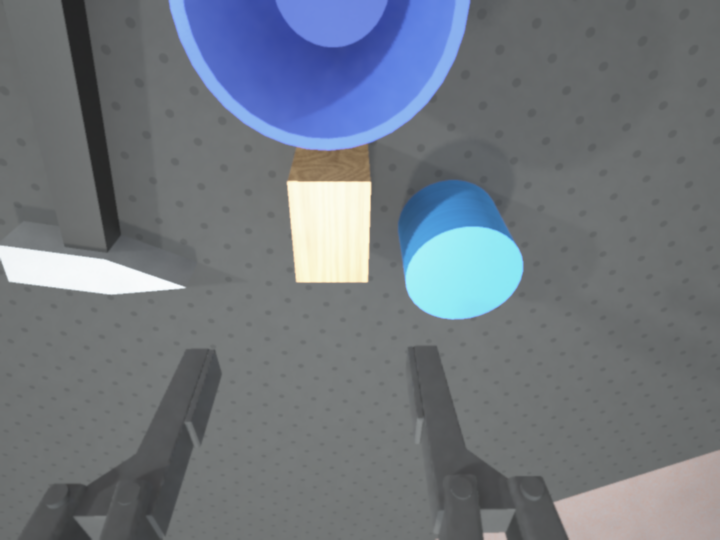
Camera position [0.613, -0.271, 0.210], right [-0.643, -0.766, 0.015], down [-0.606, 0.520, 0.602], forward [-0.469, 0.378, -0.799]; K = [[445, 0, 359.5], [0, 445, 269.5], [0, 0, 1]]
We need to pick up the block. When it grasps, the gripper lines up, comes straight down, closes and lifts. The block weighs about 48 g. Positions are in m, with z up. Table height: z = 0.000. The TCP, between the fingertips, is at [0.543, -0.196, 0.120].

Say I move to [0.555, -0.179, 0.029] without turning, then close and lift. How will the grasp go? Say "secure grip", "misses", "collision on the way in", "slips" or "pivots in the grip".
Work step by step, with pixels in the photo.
Open fingertips: [221, 215] and [342, 213]
Their height above the table: 0.029 m
Way in: a finger hits the block at [342, 225].
Answer: collision on the way in
